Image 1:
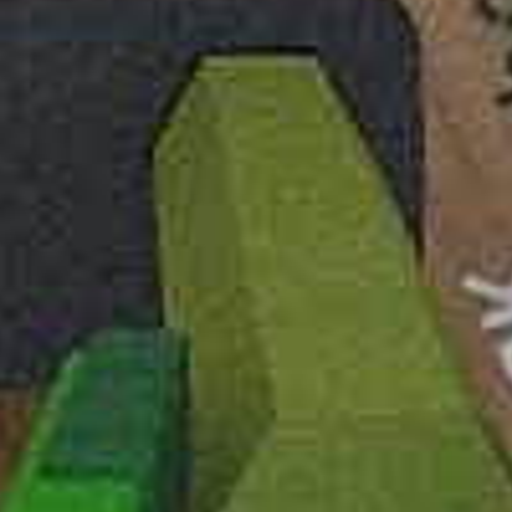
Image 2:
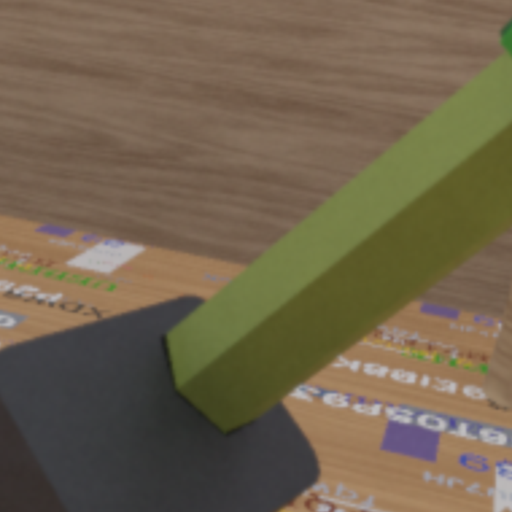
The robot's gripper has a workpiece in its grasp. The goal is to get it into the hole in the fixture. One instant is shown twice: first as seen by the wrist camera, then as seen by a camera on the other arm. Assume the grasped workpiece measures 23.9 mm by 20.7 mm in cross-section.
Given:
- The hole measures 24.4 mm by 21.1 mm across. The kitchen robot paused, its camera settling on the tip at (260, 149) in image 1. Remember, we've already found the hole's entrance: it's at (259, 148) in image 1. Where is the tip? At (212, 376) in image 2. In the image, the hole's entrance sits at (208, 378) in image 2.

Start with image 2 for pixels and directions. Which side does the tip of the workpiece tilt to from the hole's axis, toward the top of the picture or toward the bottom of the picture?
up
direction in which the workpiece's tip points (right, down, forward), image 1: [-0.11, -0.41, 0.91]
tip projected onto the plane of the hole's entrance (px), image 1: (259, 148)
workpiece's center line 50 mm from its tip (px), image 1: (298, 290)
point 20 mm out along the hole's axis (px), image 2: (279, 318)

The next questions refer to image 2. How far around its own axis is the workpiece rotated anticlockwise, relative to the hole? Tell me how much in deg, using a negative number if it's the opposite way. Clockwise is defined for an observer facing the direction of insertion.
-2
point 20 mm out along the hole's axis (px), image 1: (283, 187)
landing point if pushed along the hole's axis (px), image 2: (209, 378)
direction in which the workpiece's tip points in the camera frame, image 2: [-0.62, 0.66, 0.44]
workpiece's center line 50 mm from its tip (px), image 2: (399, 228)

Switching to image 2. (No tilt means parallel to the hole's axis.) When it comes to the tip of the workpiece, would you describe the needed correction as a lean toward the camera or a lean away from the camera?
Toward
